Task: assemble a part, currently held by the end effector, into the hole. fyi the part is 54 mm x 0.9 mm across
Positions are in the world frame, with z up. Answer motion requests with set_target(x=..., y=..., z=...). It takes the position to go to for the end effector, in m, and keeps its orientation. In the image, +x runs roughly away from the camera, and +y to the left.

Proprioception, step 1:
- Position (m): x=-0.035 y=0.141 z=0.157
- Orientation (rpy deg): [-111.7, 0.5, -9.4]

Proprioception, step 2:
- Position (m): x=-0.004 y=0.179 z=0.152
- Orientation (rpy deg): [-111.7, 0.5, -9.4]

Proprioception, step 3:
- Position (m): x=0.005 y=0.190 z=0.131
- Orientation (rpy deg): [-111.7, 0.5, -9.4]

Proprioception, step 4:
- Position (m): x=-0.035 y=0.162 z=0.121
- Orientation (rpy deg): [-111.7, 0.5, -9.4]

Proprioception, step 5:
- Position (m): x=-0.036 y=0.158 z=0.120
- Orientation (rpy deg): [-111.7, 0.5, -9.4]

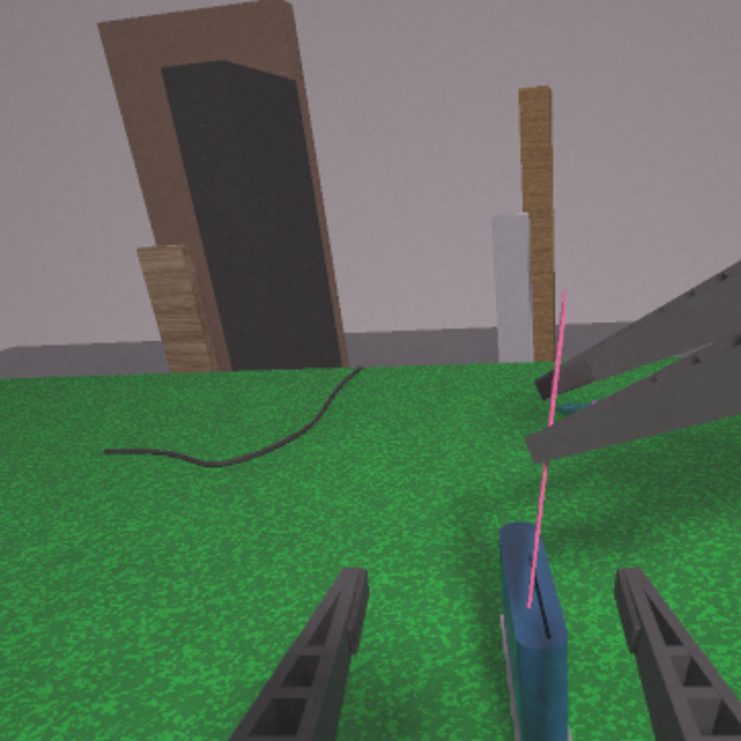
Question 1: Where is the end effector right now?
x=-0.036 y=0.158 z=0.120
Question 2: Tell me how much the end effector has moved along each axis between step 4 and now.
x=-0.001 y=-0.004 z=-0.001
